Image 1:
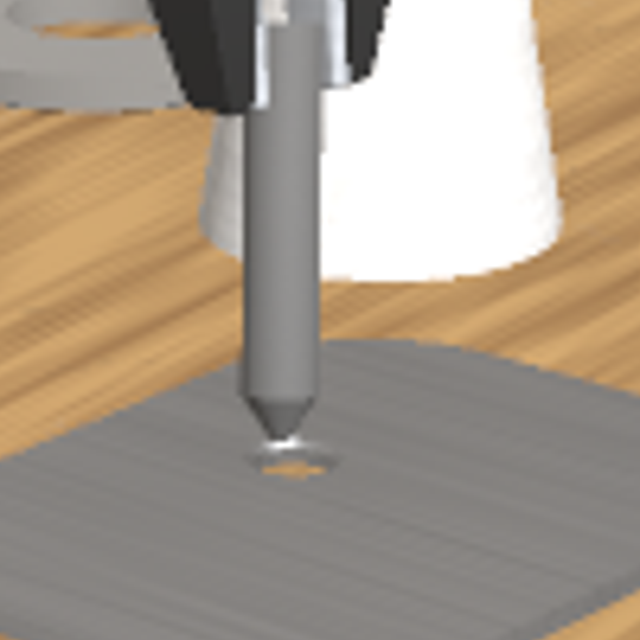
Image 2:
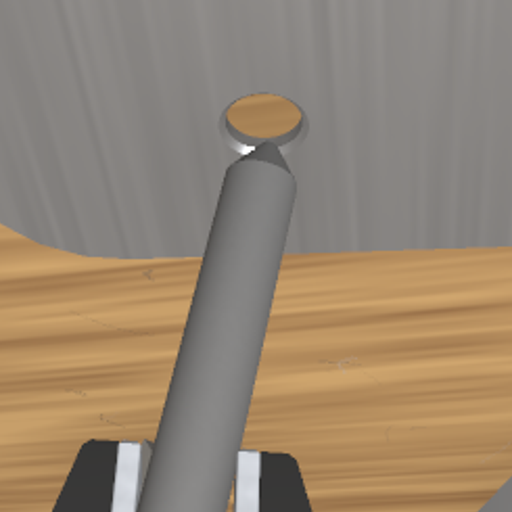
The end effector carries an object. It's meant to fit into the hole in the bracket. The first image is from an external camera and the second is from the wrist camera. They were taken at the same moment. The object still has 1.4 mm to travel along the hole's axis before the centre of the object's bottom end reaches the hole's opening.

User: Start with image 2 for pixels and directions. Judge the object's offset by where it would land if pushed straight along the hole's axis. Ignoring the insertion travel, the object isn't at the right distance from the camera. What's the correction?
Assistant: Bring it closer to the camera.
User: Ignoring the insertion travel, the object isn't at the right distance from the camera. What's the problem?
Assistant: It's too far from the camera.
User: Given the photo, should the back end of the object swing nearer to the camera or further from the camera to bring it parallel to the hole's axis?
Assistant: Nearer
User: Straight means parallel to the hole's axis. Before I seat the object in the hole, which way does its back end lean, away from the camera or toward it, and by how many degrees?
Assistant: Away from the camera, by 10 degrees.
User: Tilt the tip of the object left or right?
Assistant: Left
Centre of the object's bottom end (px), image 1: (279, 440)
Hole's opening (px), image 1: (293, 457)
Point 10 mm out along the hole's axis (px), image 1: (294, 347)
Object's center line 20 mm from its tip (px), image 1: (281, 207)
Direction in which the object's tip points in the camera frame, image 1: [0.01, 1.00, 0.08]
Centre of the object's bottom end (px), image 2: (269, 145)
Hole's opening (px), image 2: (263, 126)
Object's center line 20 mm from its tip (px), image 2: (221, 344)
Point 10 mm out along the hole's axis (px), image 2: (262, 208)
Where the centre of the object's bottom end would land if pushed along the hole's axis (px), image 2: (269, 135)
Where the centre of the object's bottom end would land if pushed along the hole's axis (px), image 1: (279, 455)
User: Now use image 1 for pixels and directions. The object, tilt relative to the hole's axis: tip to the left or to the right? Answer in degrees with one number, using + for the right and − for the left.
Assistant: 0
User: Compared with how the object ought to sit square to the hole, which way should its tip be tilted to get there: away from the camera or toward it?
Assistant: Away from the camera
